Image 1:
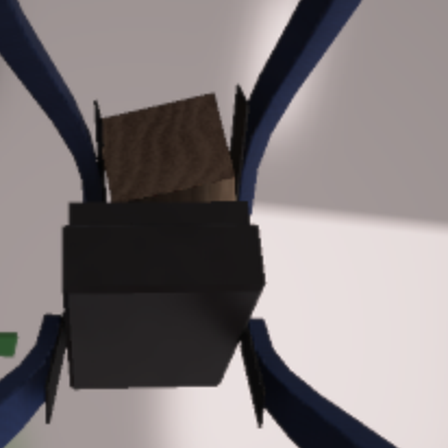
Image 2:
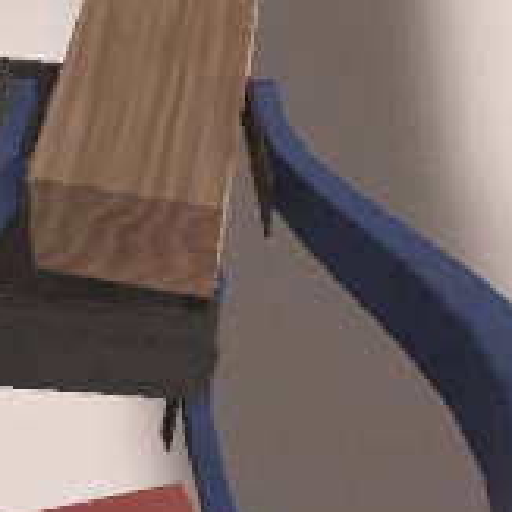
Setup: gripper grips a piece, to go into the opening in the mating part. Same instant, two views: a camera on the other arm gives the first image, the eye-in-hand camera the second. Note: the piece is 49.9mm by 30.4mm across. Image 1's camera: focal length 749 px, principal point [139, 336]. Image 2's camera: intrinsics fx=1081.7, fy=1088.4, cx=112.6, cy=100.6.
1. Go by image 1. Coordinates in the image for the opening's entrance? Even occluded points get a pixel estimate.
[149, 266]
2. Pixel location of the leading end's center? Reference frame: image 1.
[181, 235]
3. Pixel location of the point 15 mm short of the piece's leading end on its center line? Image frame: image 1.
[170, 187]
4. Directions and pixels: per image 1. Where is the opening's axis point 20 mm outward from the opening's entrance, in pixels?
[146, 203]
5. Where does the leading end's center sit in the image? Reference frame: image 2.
[149, 168]
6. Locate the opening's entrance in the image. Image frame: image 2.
[97, 175]
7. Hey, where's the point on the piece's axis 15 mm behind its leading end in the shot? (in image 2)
[150, 113]
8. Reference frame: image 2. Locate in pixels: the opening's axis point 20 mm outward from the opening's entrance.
[110, 99]
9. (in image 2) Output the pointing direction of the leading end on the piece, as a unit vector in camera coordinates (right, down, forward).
[0.01, 0.67, 0.74]
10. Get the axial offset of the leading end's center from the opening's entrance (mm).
7.3
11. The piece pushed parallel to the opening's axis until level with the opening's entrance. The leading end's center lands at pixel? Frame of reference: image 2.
[143, 195]
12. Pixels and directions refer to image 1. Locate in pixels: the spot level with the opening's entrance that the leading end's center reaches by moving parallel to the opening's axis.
[182, 258]
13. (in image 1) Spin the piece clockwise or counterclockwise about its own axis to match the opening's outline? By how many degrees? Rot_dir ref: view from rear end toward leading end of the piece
11° counterclockwise
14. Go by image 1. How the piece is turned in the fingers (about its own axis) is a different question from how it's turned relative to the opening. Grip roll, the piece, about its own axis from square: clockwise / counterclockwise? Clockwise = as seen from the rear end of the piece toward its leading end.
clockwise
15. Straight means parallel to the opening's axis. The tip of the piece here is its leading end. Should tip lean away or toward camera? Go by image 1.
toward
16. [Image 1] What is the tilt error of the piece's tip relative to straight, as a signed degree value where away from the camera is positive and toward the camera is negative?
+5°
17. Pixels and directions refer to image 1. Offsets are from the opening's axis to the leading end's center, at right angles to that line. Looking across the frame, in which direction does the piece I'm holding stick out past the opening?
To the right.
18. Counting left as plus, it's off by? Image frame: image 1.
-9.1 mm
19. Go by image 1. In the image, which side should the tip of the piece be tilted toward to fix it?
Left
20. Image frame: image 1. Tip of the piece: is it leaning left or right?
Right.
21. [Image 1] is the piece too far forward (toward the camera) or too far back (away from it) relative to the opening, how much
too far forward, 2.7 mm
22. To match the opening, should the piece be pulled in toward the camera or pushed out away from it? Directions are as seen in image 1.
Pushed out
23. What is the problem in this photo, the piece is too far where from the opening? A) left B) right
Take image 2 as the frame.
B
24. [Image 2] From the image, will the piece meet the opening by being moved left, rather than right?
Yes
